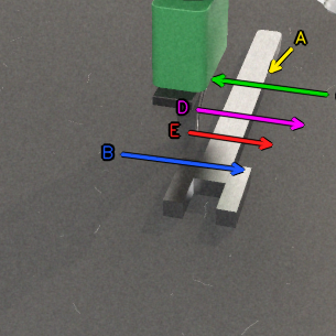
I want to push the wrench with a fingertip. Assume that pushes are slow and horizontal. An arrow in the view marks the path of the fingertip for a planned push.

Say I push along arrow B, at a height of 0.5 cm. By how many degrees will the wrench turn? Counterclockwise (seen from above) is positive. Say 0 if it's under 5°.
17

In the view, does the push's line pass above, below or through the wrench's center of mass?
Below it

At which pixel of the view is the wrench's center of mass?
[236, 119]

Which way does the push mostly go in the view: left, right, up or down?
right
